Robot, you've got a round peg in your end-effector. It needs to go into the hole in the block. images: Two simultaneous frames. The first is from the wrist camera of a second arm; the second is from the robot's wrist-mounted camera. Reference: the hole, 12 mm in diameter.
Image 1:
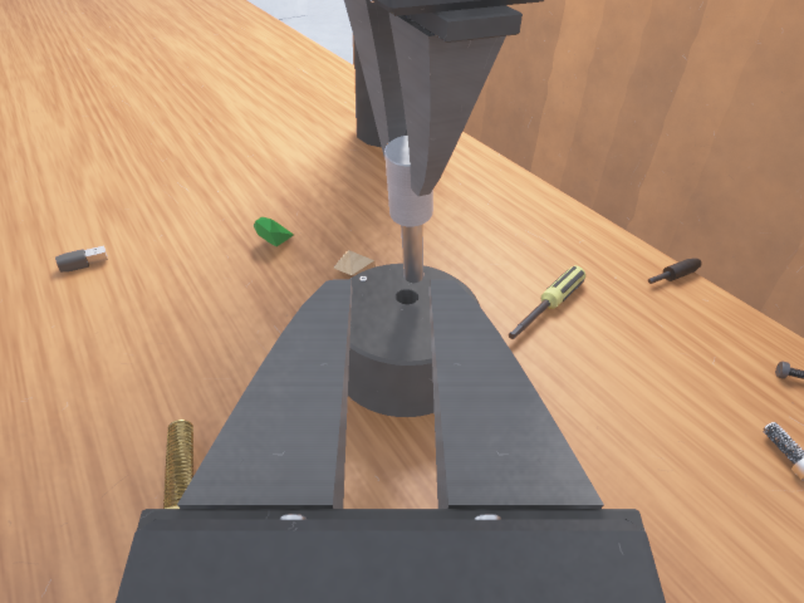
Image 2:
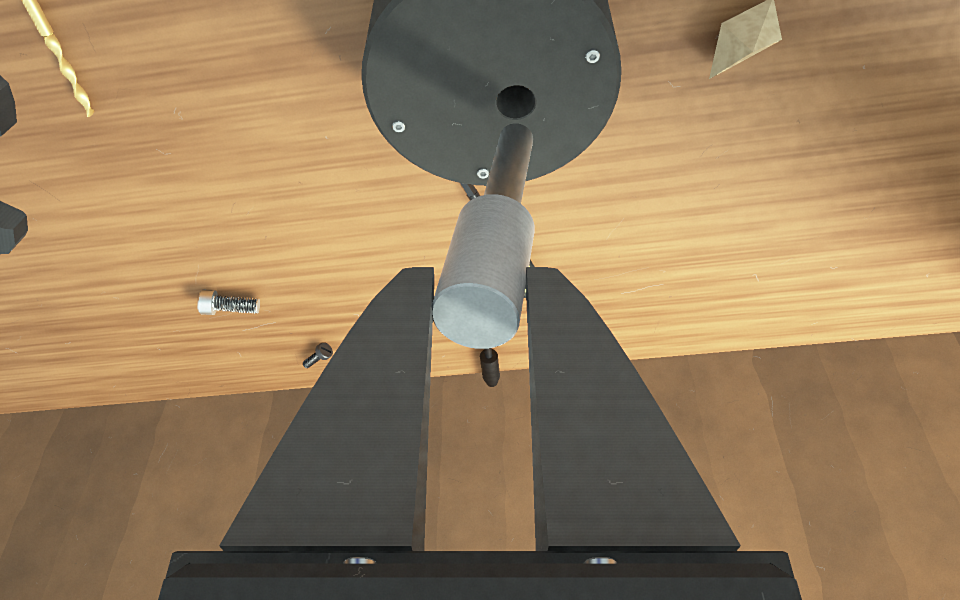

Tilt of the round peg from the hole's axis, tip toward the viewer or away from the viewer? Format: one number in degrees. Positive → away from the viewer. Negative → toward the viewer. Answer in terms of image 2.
9.2
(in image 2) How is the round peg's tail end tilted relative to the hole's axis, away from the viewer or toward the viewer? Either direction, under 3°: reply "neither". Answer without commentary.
toward
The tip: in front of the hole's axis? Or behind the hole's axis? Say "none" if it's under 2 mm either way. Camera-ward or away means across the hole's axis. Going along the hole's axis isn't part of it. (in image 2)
behind
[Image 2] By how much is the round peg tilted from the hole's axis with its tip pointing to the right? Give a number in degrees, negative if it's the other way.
8.1
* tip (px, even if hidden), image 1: (413, 276)
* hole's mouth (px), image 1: (407, 296)
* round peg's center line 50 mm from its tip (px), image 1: (411, 203)
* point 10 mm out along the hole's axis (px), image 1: (407, 281)
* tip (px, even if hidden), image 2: (516, 137)
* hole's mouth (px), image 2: (515, 102)
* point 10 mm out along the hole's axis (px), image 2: (516, 122)
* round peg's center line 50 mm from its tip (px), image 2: (493, 237)
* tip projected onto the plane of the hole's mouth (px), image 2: (515, 112)
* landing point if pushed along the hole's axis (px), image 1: (412, 295)
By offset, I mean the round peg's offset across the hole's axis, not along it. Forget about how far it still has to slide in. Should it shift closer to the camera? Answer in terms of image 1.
Yes
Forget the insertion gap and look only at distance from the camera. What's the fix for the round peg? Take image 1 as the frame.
Move it toward the camera.
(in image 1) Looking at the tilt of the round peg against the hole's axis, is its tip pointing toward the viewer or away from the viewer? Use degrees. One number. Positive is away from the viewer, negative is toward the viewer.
11.7
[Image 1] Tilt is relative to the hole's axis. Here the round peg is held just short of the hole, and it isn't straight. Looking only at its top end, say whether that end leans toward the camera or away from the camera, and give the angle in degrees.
Toward the camera, 11.7°
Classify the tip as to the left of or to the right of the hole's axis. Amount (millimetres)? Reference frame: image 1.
right, 3.0 mm
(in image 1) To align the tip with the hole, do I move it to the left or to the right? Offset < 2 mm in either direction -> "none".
left
